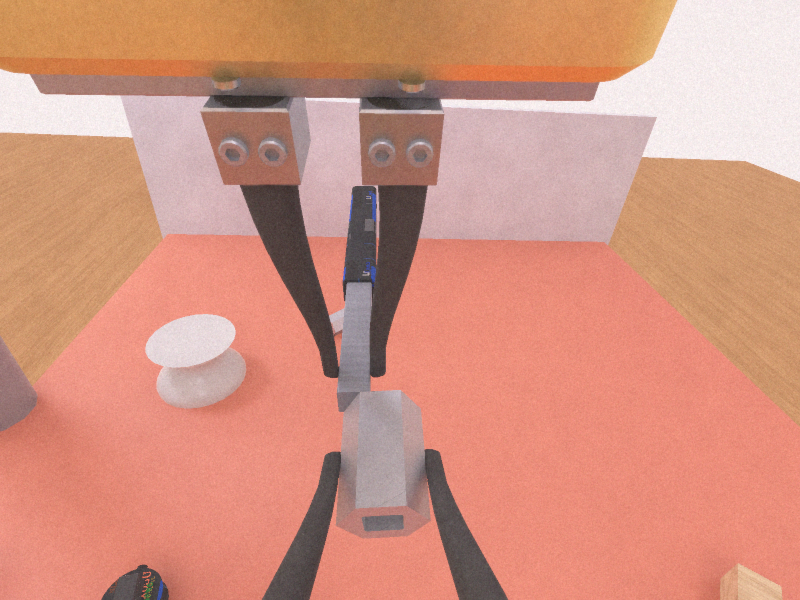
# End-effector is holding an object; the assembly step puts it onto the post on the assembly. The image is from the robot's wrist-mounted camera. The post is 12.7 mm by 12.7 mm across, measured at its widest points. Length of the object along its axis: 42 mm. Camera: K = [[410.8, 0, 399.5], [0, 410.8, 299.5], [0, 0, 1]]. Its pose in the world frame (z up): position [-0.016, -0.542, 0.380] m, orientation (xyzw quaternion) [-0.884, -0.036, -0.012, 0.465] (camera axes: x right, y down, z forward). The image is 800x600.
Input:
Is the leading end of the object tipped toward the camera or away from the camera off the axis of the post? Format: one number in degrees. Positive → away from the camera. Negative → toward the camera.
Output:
-2.7
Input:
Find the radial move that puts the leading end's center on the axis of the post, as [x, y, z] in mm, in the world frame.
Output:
[-11.0, -1.5, 4.0]
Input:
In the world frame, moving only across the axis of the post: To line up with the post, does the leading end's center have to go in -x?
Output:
Yes
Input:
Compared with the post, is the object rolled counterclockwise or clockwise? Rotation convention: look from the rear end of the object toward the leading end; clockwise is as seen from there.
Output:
Counterclockwise
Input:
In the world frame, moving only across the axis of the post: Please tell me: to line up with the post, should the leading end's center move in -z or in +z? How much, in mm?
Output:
+z, 4.0 mm
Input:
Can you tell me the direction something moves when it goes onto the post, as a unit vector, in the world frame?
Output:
[-0.10, 0.99, 0.09]
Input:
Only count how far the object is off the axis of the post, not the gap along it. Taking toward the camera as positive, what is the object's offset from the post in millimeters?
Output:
-4.0 mm
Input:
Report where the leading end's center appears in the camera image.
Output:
(382, 409)
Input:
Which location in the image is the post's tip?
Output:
(354, 402)
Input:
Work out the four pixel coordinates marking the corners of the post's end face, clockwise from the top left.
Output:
(336, 392), (370, 391), (370, 411), (338, 412)
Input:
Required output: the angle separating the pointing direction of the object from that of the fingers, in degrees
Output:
29.1°
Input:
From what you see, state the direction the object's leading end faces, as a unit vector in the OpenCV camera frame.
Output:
[-0.04, -0.68, 0.74]
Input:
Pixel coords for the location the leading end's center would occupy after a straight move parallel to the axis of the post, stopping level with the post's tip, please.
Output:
(382, 408)
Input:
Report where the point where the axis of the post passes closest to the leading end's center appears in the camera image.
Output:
(354, 403)
